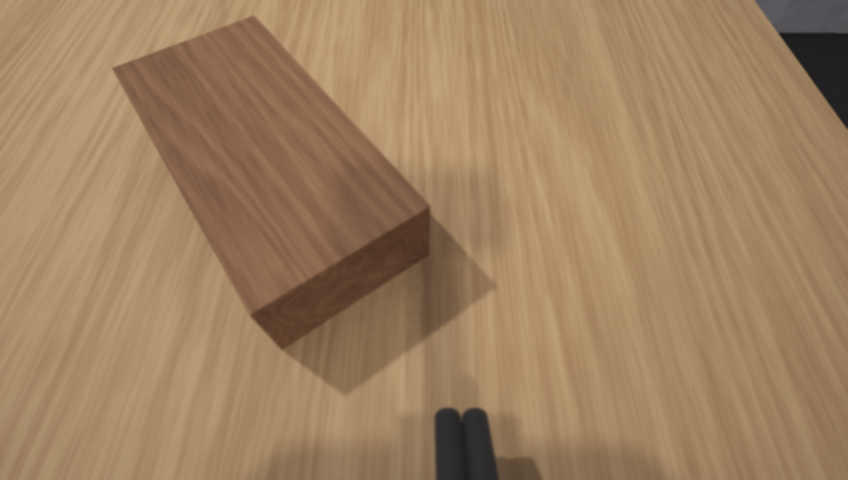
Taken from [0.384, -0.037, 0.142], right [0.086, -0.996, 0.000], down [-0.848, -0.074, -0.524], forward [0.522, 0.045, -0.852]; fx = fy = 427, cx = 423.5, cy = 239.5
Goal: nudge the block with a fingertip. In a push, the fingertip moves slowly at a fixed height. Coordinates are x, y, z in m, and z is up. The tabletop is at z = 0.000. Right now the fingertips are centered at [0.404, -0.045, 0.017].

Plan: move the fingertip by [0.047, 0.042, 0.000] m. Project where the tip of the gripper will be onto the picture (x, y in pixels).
[341, 258]

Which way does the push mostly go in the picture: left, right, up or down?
up

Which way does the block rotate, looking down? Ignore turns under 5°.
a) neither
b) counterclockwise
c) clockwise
a
